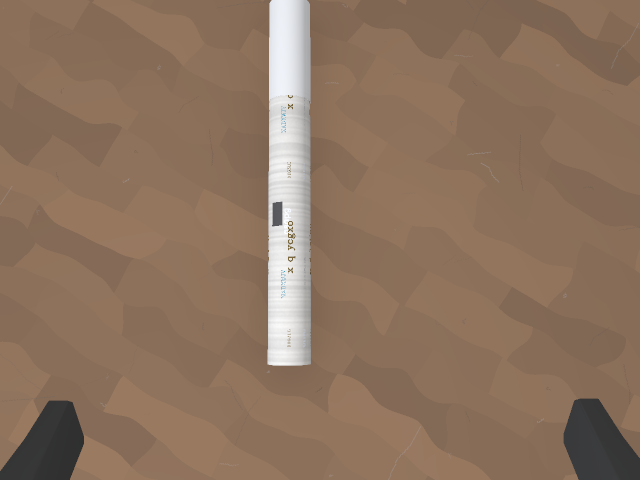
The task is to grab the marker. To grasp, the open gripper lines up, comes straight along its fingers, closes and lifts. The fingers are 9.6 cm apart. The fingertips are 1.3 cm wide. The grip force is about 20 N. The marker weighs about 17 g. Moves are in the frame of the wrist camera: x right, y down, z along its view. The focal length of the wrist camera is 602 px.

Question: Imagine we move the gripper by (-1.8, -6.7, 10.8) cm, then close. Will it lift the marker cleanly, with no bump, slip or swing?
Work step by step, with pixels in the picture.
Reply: Open fingertips: (147, 156) and (402, 155)
Their height above the table: 1.4 cm
Way in: clear.
The fingers overlap it by 0.9 cm from their tips.
Width at the pads: 1.4 cm
Once gripped, the pads press on it about 20° from head-on.
Weight: about 17 g
Center of mass: (289, 177)
The pads can hold that.
Answer: Yes
